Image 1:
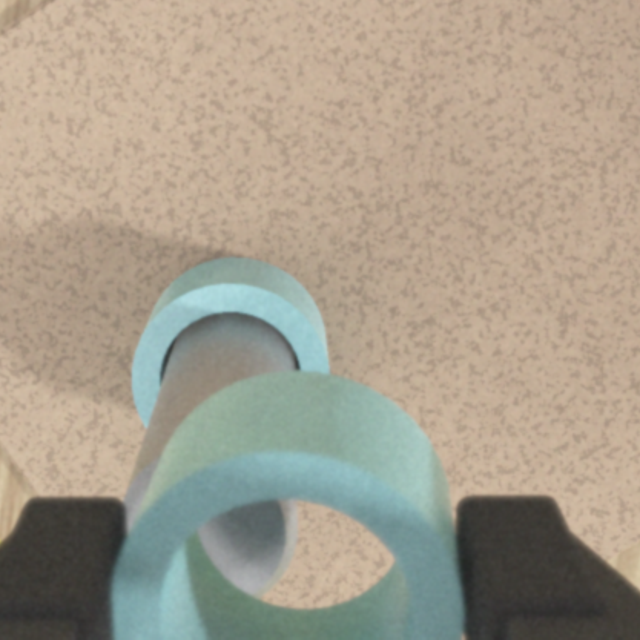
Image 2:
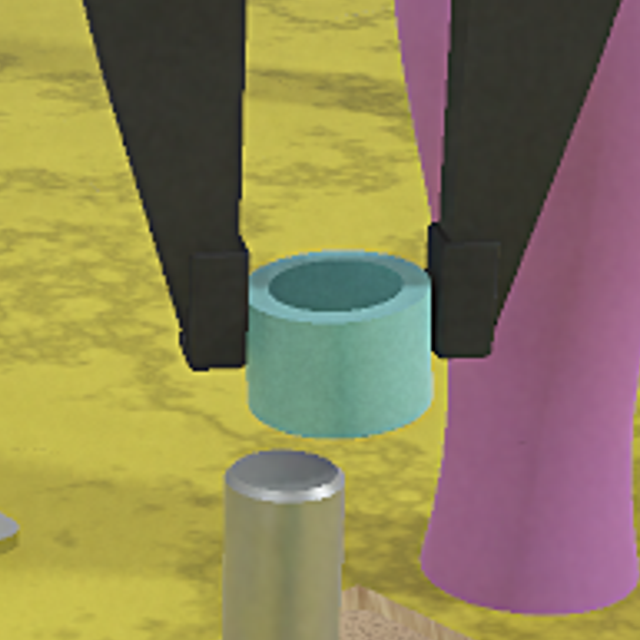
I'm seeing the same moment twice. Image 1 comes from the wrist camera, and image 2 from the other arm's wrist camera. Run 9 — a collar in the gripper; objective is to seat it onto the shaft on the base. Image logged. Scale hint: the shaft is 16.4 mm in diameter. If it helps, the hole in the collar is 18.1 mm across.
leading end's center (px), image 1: (301, 511)
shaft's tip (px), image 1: (207, 534)
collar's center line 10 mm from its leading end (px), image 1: (292, 569)
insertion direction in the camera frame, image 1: [-0.01, -0.18, 0.98]
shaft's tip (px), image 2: (285, 470)
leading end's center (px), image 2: (339, 399)
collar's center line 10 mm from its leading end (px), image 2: (337, 332)
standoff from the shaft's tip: 8 mm
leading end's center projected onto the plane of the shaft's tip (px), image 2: (337, 451)
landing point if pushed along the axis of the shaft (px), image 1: (300, 477)
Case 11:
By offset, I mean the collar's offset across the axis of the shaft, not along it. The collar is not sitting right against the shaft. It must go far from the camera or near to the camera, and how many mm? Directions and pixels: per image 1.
Far from the camera, by 6 mm.
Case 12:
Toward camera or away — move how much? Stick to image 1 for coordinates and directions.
6 mm away from the camera.
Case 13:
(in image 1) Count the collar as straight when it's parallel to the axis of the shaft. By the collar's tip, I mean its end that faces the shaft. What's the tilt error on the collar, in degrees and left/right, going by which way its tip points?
4° right
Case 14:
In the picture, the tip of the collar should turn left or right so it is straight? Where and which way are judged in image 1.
left
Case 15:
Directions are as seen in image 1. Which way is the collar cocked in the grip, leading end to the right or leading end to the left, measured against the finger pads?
right
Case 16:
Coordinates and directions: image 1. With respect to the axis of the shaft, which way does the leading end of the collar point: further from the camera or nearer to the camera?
nearer
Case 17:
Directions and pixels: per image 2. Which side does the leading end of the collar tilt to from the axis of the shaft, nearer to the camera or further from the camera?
further
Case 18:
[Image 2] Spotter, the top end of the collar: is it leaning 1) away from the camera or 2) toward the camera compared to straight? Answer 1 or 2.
2
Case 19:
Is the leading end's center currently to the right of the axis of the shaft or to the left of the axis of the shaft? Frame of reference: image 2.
right
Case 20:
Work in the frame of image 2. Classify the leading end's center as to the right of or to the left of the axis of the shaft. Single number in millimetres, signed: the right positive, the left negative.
7
